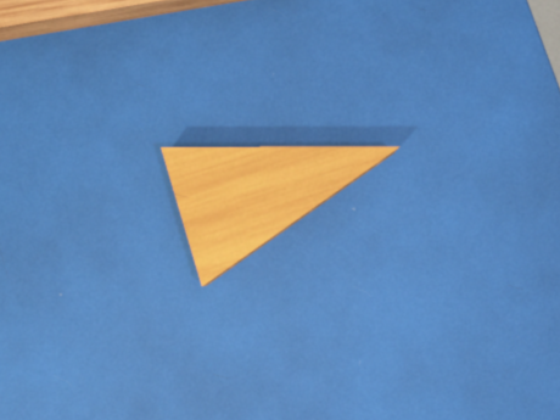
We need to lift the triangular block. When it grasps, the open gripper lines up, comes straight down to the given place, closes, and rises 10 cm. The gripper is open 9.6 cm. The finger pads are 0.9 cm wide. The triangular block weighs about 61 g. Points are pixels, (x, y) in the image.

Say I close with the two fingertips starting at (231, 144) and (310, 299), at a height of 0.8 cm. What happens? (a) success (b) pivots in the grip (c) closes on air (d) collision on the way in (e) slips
a
